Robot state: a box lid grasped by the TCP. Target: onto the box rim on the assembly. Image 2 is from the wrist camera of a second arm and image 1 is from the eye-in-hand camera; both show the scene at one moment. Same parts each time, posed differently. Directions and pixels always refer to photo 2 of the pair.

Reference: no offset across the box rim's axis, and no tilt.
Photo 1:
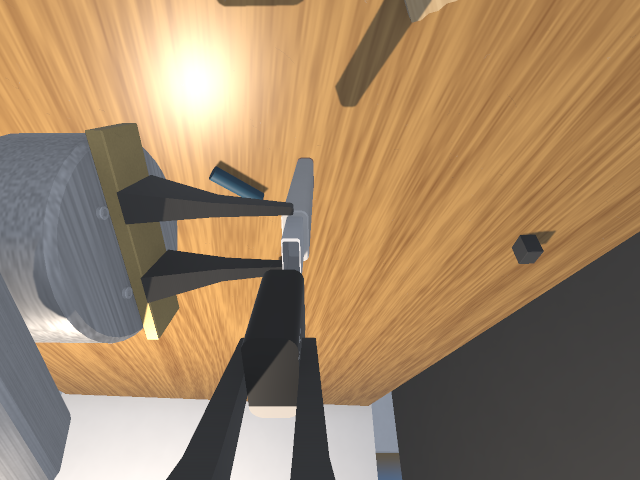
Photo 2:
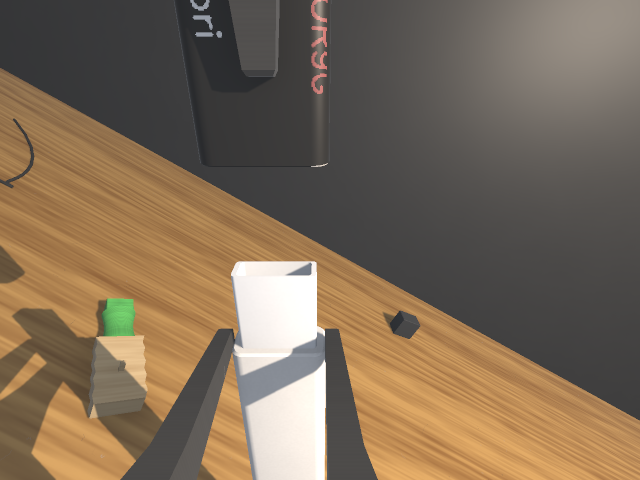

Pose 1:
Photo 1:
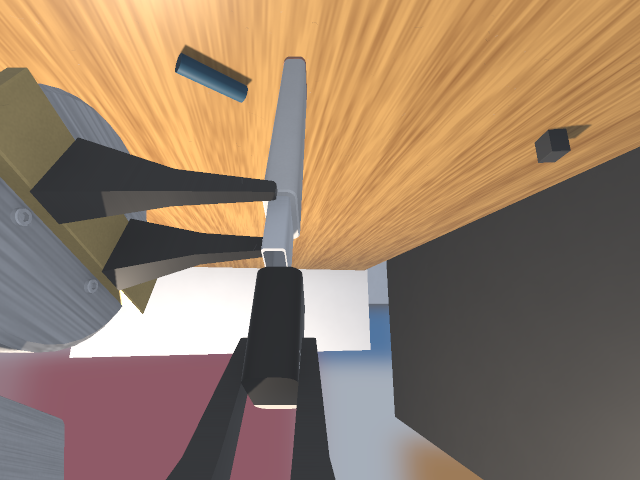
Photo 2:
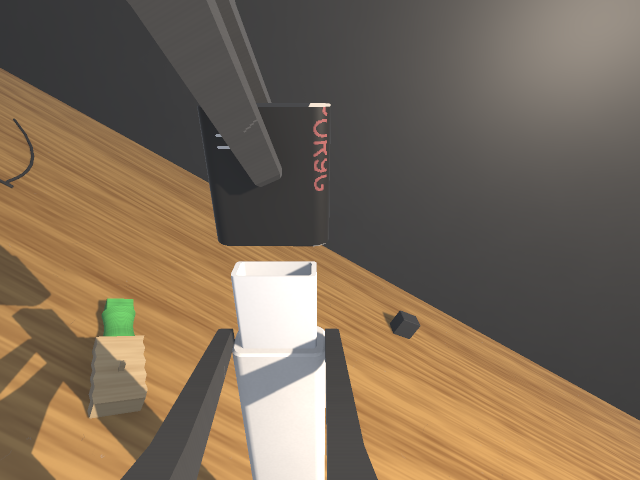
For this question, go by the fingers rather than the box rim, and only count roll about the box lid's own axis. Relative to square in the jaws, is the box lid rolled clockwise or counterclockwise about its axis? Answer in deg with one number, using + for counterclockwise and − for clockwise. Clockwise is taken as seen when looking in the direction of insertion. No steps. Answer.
0

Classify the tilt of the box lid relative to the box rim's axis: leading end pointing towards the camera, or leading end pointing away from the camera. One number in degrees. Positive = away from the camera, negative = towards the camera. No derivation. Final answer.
0
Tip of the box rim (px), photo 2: (274, 268)
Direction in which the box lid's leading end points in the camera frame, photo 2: [0.00, 0.90, 0.44]
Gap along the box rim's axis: 0.75 cm

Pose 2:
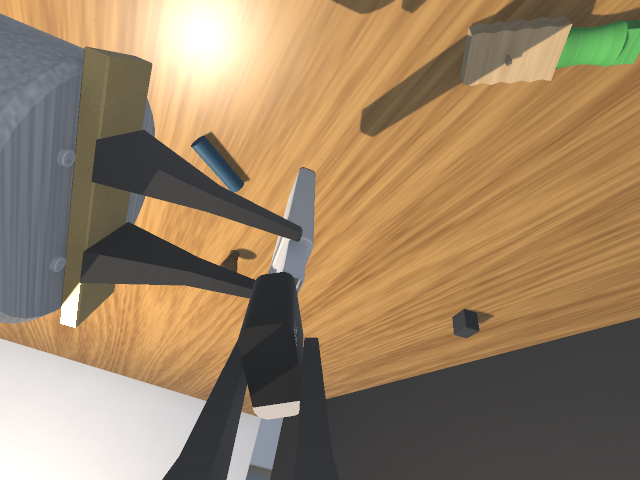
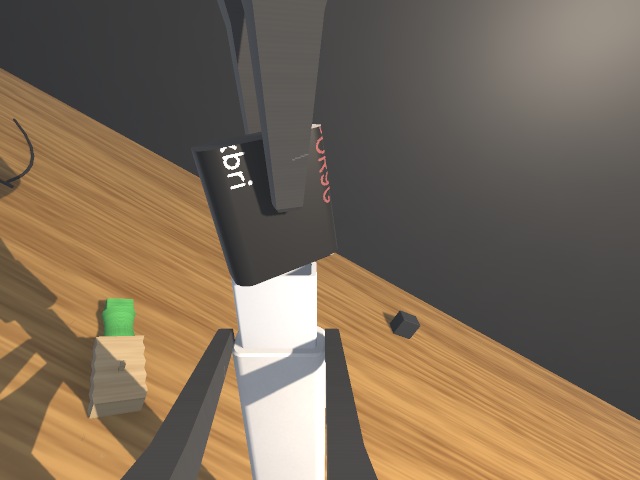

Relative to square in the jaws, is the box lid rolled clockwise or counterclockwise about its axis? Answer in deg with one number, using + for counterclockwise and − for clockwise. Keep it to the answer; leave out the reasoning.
+7

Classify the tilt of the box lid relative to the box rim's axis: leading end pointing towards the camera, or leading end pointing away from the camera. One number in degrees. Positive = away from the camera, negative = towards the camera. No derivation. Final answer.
-2
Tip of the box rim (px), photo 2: (274, 268)
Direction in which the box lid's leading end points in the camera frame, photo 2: [0.14, 0.89, 0.43]
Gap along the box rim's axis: 0.25 cm

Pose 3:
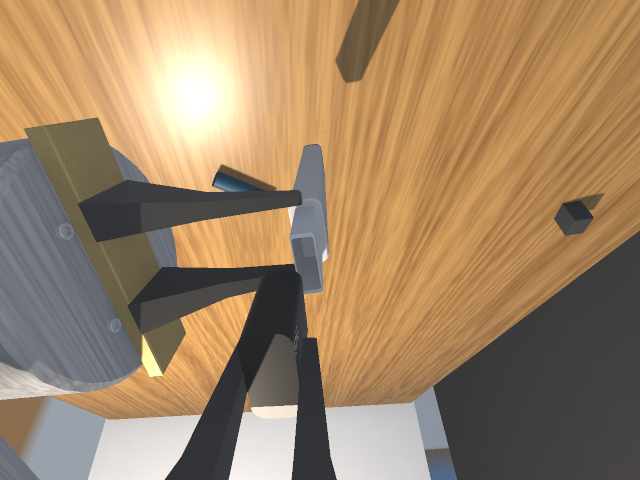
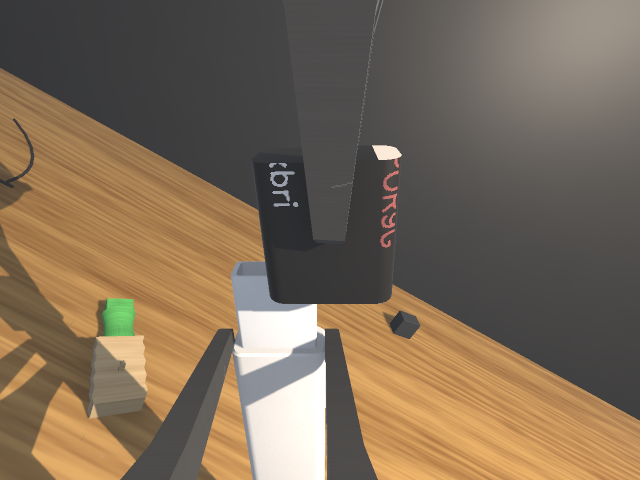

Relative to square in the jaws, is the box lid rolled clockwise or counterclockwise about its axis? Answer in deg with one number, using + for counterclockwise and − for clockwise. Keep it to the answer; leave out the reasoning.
+5

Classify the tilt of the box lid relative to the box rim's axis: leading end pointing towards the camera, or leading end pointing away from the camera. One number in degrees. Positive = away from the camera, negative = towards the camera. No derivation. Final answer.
0
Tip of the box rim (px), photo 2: (274, 268)
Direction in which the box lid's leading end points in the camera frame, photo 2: [0.04, 0.89, 0.45]
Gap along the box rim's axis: 0.06 cm
